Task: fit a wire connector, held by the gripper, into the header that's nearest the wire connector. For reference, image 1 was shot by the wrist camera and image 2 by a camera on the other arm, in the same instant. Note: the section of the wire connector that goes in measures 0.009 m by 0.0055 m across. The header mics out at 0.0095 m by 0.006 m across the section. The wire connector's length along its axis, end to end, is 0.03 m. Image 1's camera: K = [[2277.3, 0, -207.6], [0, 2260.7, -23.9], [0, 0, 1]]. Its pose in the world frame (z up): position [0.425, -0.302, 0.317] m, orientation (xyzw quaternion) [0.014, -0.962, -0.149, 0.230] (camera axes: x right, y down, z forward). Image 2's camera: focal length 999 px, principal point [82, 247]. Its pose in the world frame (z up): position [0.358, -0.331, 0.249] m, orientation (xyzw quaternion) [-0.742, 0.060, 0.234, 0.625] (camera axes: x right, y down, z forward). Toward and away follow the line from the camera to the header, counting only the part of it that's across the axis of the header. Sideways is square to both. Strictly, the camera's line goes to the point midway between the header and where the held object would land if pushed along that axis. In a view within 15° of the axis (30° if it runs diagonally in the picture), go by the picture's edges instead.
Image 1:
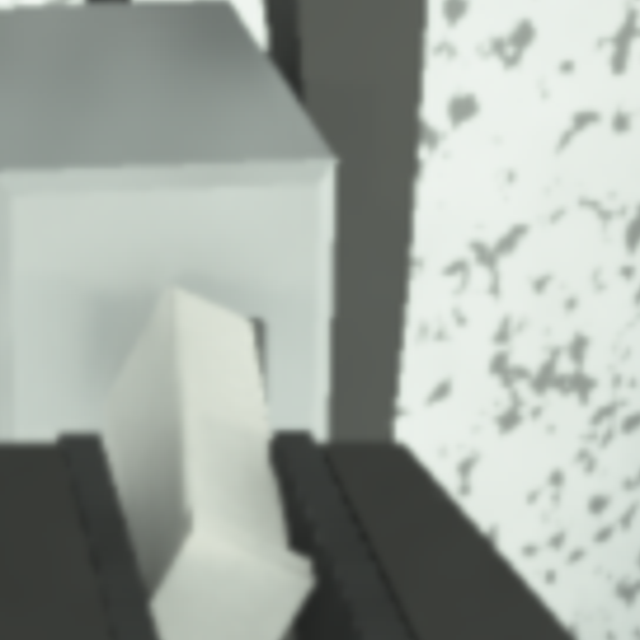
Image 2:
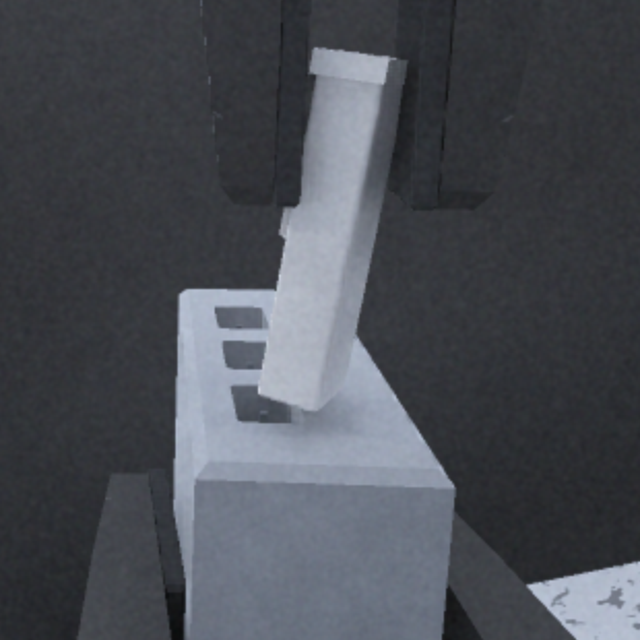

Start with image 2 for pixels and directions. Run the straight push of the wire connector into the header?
No. Tilt the wire connector's back end 7° left, pivoting on its tip. Roll it 26° counterclockwise, as seen from its back end. Move the wire connector 3 mm left and 3 mm farther from the camera. Then guide it straight in.

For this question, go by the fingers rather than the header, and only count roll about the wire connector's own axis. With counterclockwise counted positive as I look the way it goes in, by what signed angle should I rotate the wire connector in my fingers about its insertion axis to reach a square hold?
24°

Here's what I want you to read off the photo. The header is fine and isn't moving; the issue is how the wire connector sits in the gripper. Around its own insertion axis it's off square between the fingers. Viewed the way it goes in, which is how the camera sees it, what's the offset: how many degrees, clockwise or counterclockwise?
24 degrees clockwise

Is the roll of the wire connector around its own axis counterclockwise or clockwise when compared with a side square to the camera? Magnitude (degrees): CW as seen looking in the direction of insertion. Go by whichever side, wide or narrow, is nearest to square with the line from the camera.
14° clockwise

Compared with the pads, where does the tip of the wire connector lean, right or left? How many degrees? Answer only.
7° left
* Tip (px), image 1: [176, 363]
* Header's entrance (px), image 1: [215, 390]
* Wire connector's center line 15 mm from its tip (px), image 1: [187, 488]
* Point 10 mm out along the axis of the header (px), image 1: [248, 471]
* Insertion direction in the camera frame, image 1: [-0.01, -0.28, 0.96]
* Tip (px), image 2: [301, 391]
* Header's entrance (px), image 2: [266, 403]
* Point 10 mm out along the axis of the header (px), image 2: [270, 299]
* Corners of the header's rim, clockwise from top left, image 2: [229, 384], [291, 386], [306, 424], [237, 422]
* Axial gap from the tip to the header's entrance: 2 mm
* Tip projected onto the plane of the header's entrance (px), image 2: [300, 416]
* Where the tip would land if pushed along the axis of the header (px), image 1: [170, 346]

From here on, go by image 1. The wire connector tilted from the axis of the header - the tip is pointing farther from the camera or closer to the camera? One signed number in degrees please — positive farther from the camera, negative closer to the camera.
+3
